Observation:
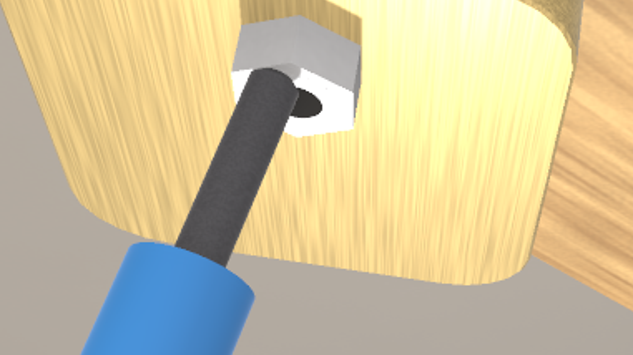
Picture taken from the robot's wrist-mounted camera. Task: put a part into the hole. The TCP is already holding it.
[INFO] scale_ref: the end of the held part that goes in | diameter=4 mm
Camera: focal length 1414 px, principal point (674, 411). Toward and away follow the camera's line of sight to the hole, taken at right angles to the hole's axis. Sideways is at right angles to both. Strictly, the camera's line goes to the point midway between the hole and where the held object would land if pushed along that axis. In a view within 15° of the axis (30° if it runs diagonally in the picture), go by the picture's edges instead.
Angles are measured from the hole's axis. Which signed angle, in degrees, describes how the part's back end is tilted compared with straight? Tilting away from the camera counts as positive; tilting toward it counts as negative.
+5°

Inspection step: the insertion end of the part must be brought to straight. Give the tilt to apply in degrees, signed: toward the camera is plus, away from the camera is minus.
-5°

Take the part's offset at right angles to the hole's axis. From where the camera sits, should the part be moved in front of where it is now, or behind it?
behind
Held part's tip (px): (277, 78)
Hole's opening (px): (293, 101)
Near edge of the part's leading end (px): (278, 70)
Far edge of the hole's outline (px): (290, 116)
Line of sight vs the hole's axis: 58°
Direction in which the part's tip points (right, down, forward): [0.26, -0.90, 0.34]

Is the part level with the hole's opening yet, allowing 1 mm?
Yes
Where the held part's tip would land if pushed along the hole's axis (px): (277, 74)
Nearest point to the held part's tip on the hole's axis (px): (292, 105)
